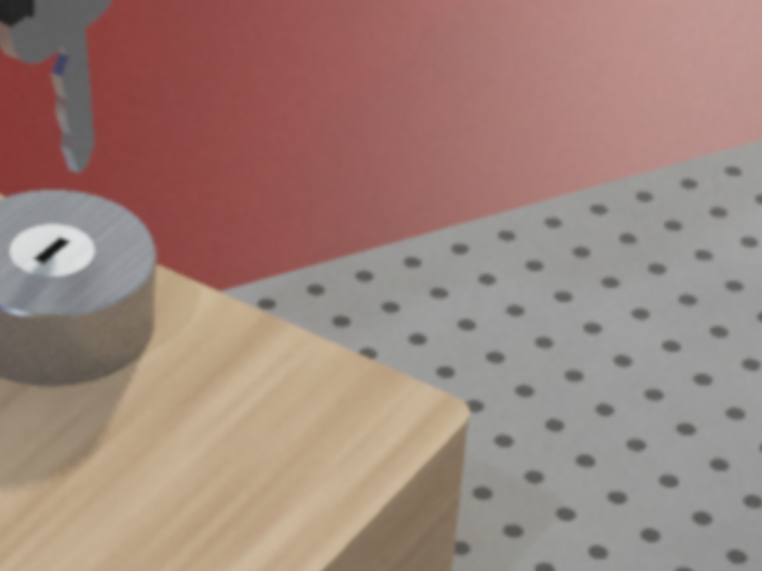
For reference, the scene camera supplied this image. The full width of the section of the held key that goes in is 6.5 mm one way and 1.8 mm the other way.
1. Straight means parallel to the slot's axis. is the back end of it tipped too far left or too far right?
left

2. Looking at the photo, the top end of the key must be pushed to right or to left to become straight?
right

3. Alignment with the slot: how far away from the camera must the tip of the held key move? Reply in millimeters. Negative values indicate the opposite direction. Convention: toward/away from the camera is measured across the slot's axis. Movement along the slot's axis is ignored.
-10.5

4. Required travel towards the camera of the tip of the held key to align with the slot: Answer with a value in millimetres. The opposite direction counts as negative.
10.5

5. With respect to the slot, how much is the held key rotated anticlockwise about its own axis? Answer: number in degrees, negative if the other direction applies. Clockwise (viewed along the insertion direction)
0
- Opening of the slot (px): (52, 250)
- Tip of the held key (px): (77, 167)
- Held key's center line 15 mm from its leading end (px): (71, 85)
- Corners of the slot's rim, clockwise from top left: (32, 259), (59, 236), (71, 241), (44, 264)
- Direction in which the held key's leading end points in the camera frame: [0.07, 0.77, 0.63]
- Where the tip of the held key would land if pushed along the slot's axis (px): (78, 207)
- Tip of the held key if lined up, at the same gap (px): (51, 210)
